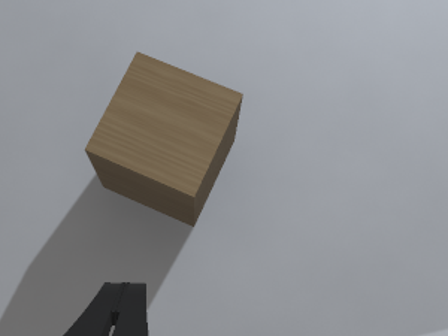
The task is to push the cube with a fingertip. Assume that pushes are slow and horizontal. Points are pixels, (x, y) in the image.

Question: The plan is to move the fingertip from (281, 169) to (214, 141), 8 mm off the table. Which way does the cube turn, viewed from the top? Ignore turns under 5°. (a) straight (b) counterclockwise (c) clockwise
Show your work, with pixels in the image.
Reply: In the image, it goes mostly left.
The center of mass is at (167, 144). Projected to the push's height, it's at (168, 157).
The push's line passes above the center of mass.
Pushing left, above the center of mass, turns it counterclockwise.
Answer: b
